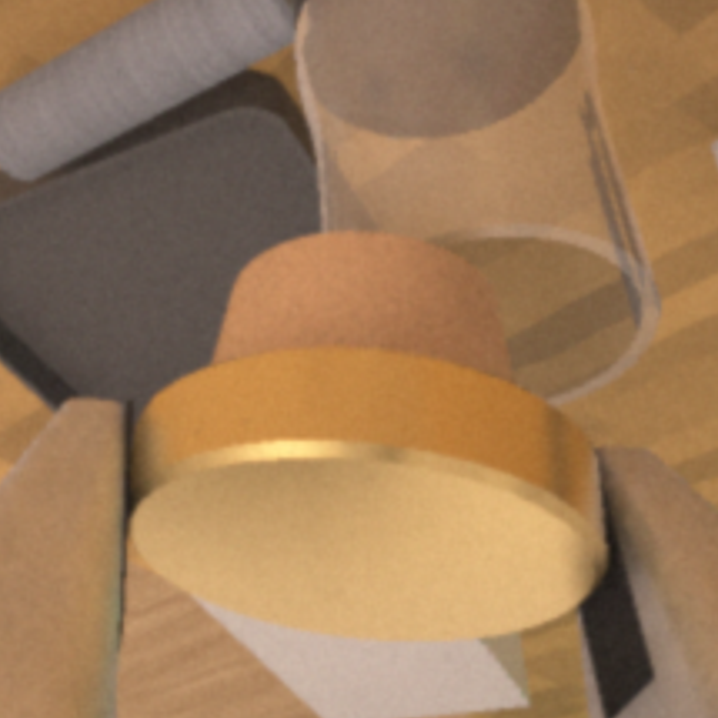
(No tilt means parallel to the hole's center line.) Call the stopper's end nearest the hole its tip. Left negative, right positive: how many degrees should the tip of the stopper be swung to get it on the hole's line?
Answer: -6°

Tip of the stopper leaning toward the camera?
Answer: Yes

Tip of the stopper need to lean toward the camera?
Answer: No

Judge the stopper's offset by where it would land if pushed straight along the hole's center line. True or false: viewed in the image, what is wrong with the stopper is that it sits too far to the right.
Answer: False

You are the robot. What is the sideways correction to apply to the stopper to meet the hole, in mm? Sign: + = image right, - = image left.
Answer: +13 mm

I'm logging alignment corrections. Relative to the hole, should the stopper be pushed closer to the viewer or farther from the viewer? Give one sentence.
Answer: It should be pushed farther from the viewer.

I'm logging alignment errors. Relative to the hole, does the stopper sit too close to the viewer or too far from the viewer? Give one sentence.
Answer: It sits too close to the viewer.
